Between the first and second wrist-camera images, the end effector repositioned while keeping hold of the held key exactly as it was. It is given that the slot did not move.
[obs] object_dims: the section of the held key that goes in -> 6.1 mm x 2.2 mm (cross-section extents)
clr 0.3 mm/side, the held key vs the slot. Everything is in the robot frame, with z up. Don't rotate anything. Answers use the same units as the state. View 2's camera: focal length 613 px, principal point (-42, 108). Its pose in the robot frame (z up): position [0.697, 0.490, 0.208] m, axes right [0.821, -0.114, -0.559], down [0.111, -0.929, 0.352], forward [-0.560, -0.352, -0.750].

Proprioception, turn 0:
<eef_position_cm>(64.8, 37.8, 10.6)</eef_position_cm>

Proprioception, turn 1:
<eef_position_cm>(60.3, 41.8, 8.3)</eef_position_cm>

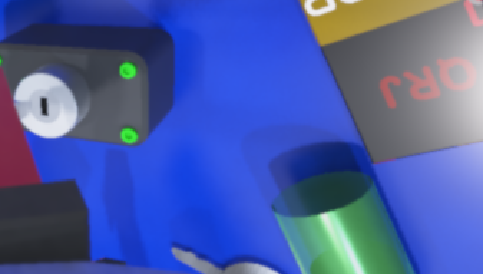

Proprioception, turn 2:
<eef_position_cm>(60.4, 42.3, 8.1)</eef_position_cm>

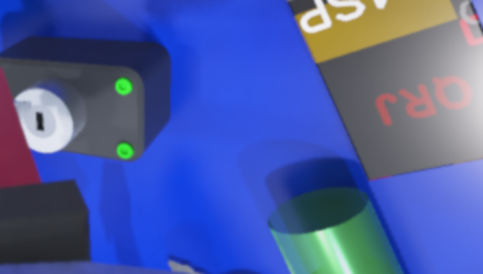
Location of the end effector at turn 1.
(60.3, 41.8, 8.3)
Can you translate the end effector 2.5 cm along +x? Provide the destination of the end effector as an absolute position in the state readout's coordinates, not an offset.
(62.9, 42.3, 8.1)
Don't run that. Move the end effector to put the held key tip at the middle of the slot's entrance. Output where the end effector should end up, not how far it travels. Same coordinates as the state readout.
(60.4, 41.5, 7.5)
